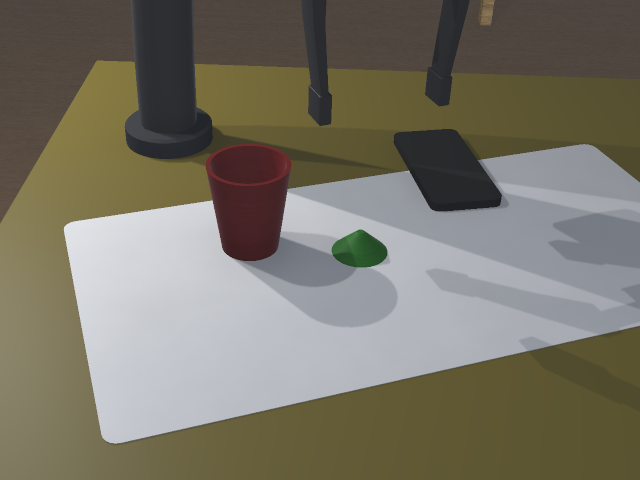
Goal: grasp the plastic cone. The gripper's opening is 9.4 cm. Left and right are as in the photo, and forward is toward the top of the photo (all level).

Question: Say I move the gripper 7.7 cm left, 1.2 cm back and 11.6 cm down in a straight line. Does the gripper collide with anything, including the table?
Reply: Yes
